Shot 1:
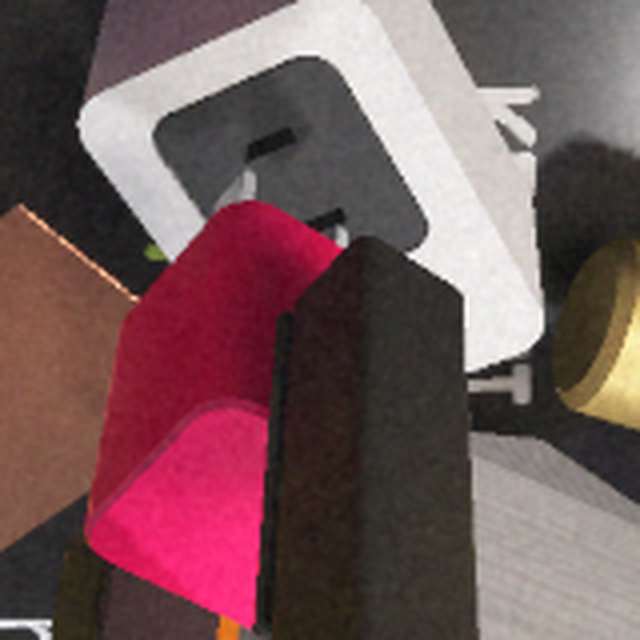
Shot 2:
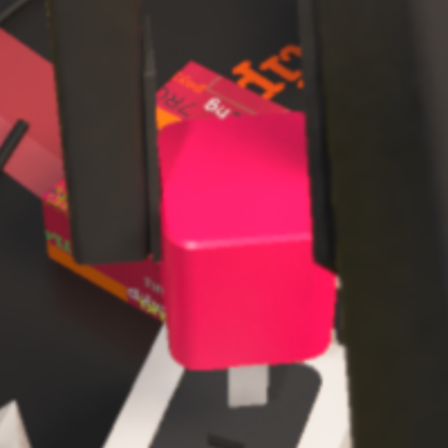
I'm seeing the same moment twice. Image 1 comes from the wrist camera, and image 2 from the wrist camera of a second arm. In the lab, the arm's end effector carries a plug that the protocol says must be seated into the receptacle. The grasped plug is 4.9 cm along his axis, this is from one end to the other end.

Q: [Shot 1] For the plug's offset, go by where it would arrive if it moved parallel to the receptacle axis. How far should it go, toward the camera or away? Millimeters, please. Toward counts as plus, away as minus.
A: -2 mm
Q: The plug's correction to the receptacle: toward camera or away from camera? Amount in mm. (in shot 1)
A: Away from camera, 2 mm.
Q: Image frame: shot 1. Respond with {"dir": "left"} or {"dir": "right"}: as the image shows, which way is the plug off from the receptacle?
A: {"dir": "left"}
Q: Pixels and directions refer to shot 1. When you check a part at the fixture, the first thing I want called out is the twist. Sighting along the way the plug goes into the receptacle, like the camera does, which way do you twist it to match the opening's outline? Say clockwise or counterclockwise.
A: clockwise
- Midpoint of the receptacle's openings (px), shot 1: x=293, y=185
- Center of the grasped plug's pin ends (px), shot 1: x=281, y=216
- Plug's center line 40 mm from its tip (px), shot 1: x=261, y=466
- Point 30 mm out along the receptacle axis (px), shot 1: x=281, y=351
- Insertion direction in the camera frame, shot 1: [0.00, -0.71, 0.70]
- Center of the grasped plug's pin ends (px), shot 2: x=243, y=372
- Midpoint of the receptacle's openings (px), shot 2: x=236, y=415
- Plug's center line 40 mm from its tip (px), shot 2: x=245, y=213
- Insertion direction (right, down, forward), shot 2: [-0.01, 0.63, 0.77]
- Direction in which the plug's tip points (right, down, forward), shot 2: [0.00, 0.63, 0.78]
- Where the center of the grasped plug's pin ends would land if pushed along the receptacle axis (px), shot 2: x=242, y=405
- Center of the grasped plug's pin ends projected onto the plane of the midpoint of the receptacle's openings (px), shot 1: x=285, y=169
